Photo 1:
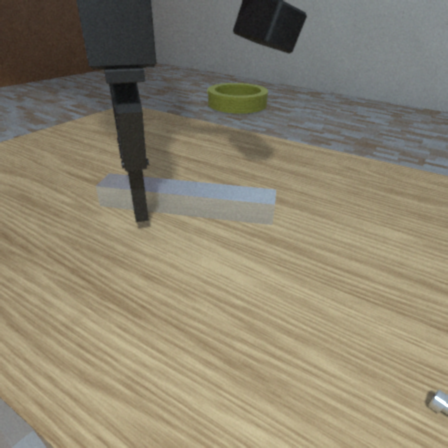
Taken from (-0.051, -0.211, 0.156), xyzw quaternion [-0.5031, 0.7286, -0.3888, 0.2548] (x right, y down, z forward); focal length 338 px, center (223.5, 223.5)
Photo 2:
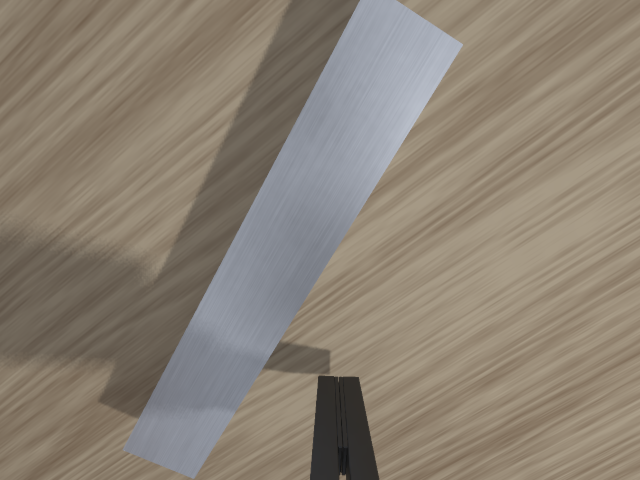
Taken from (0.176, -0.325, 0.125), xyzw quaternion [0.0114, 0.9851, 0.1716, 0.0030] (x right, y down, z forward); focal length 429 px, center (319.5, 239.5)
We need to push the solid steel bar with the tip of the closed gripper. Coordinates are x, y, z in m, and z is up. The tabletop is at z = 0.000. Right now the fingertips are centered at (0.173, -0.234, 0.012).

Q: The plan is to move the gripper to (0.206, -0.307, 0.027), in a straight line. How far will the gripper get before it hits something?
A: About 0.024 m

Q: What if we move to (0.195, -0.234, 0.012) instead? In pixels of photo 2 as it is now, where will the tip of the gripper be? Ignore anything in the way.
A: (267, 390)

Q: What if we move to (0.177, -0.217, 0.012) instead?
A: (324, 429)

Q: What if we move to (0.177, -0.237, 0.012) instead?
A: (324, 380)
